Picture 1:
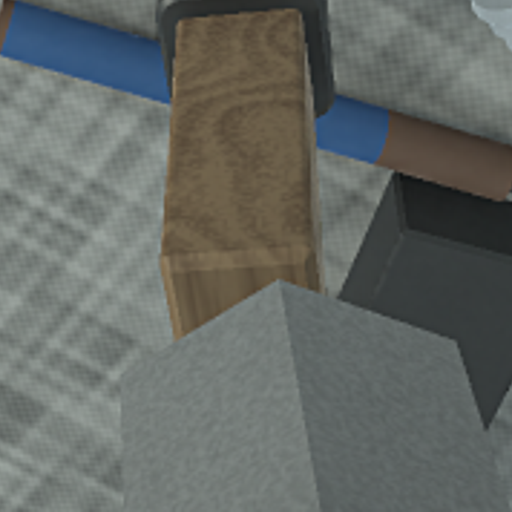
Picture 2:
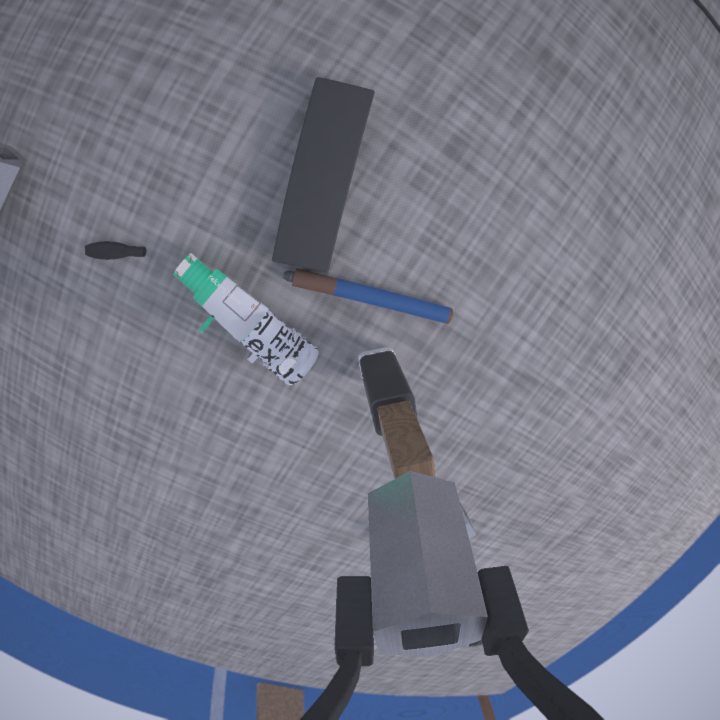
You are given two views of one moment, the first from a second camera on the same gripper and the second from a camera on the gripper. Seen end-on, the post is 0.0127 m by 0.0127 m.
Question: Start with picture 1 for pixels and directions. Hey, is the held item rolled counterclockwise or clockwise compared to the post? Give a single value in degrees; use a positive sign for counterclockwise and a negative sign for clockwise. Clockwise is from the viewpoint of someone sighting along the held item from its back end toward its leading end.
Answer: -2
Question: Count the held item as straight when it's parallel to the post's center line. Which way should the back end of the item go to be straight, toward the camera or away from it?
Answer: Away from the camera, by 4°.
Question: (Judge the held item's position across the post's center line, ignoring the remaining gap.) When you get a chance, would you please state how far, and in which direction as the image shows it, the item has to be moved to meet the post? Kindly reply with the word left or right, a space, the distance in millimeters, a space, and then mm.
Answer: left 3.6 mm
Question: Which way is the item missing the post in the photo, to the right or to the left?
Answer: It's missing it to the right.
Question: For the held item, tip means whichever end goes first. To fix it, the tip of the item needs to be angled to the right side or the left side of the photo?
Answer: It needs to be angled to the right side.
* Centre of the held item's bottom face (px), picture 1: (293, 430)
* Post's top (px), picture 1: (245, 318)
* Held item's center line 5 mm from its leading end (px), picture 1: (302, 482)
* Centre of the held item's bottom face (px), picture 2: (412, 503)
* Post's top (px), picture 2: (416, 477)
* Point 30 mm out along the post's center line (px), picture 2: (440, 549)
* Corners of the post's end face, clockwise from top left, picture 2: (397, 468), (431, 460), (433, 485), (401, 492)
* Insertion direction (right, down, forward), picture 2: [-0.11, -0.41, 0.91]
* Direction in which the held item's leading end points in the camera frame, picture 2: [-0.01, -0.48, 0.88]
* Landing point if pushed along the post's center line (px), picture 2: (404, 478)
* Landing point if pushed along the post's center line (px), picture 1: (290, 319)
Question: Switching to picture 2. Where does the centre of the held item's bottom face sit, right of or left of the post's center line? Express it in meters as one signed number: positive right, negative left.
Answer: -0.0035
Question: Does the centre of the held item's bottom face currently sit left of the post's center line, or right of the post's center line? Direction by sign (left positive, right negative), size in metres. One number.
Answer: 0.0035
